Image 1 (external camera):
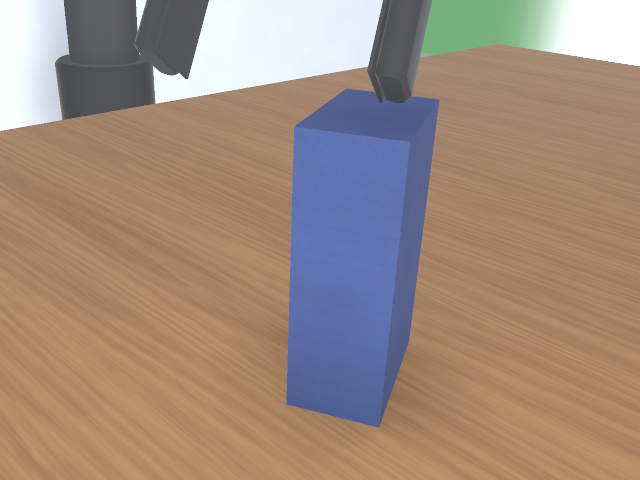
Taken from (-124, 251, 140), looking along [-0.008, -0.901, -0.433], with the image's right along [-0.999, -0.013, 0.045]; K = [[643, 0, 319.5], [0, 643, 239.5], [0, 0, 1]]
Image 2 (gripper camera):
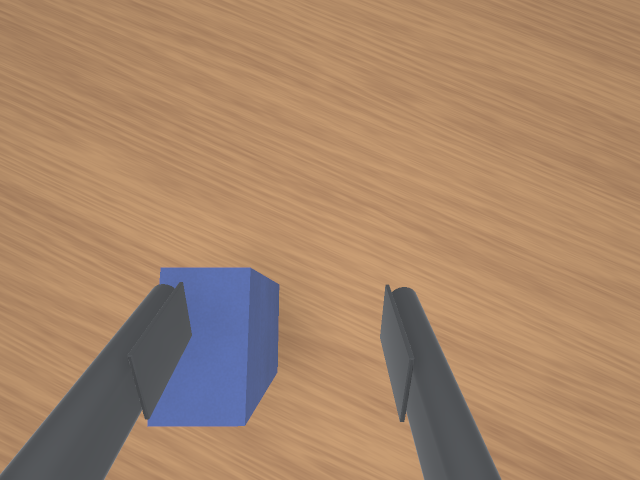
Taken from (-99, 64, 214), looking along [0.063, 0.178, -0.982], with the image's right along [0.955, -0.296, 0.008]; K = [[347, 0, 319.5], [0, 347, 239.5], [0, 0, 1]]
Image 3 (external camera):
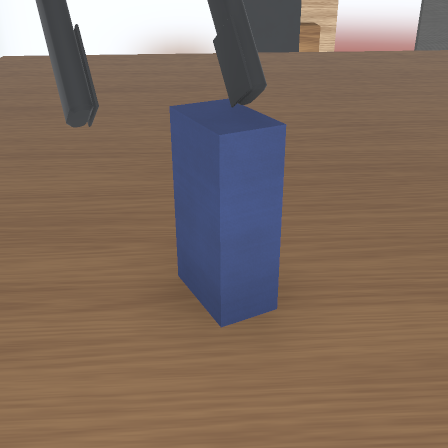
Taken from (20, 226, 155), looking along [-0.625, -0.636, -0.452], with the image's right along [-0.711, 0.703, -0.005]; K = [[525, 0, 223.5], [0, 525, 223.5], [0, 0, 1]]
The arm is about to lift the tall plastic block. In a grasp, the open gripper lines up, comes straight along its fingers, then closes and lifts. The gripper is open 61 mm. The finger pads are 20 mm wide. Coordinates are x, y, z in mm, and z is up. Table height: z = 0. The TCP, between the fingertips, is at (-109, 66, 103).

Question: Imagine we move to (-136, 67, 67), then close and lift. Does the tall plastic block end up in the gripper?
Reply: Yes

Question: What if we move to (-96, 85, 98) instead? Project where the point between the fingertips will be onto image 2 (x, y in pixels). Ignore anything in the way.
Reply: (307, 245)

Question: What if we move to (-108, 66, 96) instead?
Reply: (289, 311)

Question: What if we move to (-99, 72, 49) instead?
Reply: (310, 291)

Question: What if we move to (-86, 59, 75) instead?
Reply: (352, 311)

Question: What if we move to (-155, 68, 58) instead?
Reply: (191, 337)

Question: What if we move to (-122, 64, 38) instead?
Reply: (272, 322)

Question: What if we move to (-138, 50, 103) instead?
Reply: (206, 394)
